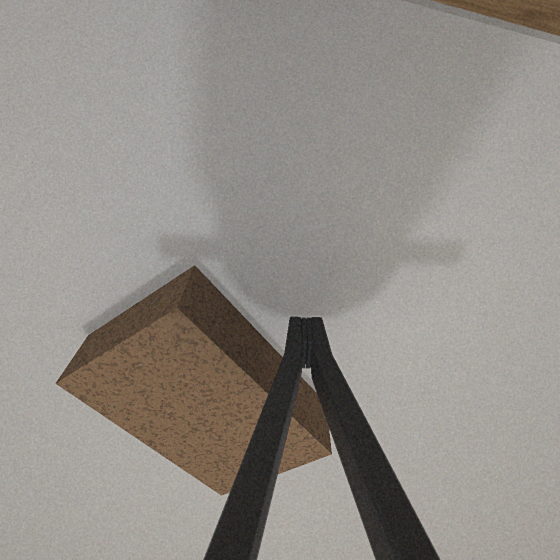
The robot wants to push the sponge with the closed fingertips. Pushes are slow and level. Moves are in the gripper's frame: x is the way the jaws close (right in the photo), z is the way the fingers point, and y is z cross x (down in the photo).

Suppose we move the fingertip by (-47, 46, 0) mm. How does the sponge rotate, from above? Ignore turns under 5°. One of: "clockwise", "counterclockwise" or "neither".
neither
